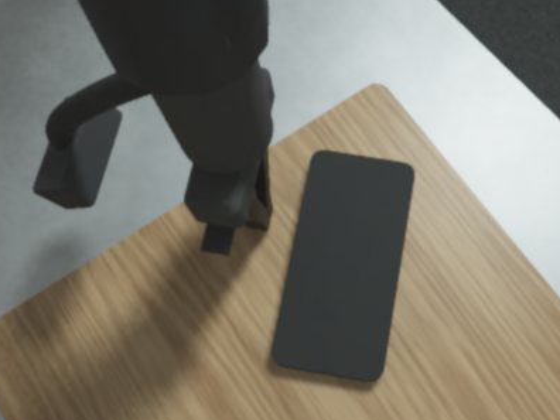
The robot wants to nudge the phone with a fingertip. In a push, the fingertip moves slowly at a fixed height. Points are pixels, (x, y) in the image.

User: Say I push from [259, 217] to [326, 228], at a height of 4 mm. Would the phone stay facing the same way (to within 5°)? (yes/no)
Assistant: no
